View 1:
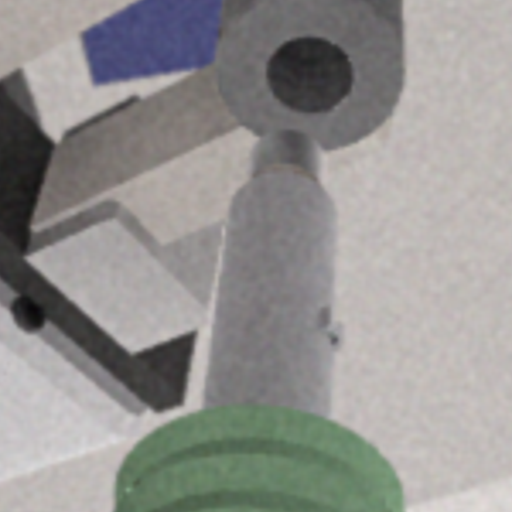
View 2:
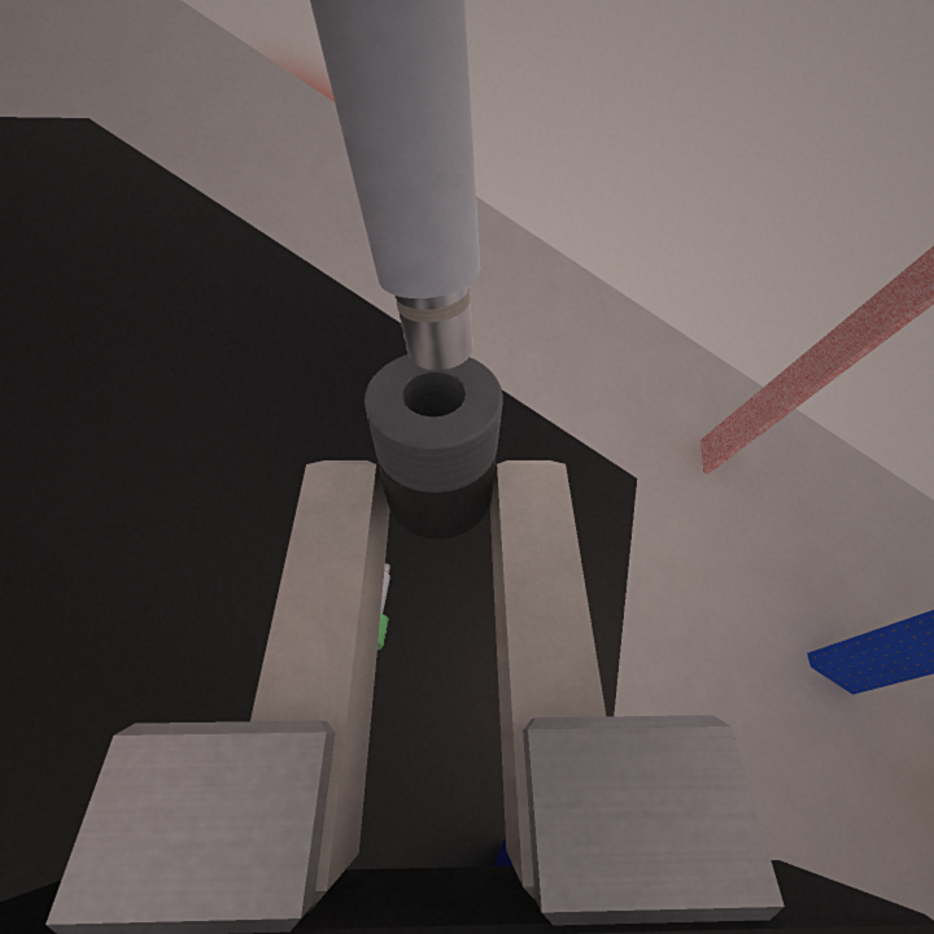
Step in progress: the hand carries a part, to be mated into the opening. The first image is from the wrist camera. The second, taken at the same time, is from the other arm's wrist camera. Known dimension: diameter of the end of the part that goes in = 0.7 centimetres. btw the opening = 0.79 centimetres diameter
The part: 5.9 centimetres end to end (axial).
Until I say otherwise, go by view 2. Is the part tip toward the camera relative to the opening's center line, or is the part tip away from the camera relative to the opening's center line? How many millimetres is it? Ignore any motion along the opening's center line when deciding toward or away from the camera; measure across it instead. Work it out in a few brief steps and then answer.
View 2: leading end at (441, 350), opening at (434, 392)
View 1: leading end at (287, 163), opening at (310, 77)
Let g be the gap along the axis, d the offset away from view 2's camera, and s the offset to the right in view 2
s ≈ 1.0 mm
In view 2 it looks 4.4 mm out along the axis: 0.72 g + 0.7 d - 0.01 s = 4.4
In view 1 it looks 7.2 mm out along the axis: 0.57 g - 0.51 d + 0.65 s = 7.2
Solving: g = 8.9 mm, d = -2.9 mm
Answer: 2.9 mm toward
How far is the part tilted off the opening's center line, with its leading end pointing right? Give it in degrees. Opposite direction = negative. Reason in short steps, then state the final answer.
Leading end at (441, 350)
20 mm back along its center line: (405, 116)
If it were straight, that would be at (433, 119)
The difference has a component of 27.2 px left
At about 14.3 px/mm, that's 27.2 / 14.3 = 1.9 mm
Its back end leans asin(1.9 / 20) = 5° that way, so its leading end points right
Answer: +5
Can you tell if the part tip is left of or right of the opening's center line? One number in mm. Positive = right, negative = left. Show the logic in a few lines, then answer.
Leading end at (441, 350), opening at (434, 392)
Gap along the axis ≈ 9.0 mm
Pushed straight in, it lands at (443, 409)
Its miss has a component of 8.2 px right
Scale that way ≈ 8.1 px/mm
Offset = 8.2 / 8.1 = 1.0 mm
Answer: +1.0
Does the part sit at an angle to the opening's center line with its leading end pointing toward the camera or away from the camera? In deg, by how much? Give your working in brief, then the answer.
If it were straight, the part would be seen about 51° from end-on
It's seen about 55° from end-on
Its back end leans 55 - 51 = 4° away from the camera, so its leading end points toward the camera
Answer: 4 degrees toward
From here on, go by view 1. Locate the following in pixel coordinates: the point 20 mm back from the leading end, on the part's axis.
(276, 307)
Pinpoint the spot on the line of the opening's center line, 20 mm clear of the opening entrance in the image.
(303, 227)
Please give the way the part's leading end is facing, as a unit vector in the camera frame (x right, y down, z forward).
[0.02, -0.76, 0.65]
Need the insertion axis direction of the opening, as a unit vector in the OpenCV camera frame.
[0.02, -0.82, 0.57]
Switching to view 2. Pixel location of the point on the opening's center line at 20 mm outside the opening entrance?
(425, 231)
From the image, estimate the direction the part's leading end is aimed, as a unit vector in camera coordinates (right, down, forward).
[0.08, 0.65, 0.76]
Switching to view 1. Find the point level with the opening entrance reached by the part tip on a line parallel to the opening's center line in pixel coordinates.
(291, 100)
